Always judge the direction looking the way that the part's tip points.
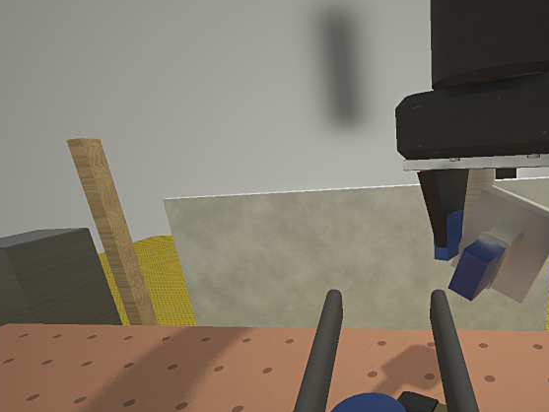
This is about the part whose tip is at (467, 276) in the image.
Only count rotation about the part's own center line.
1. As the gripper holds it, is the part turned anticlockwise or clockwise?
Anticlockwise
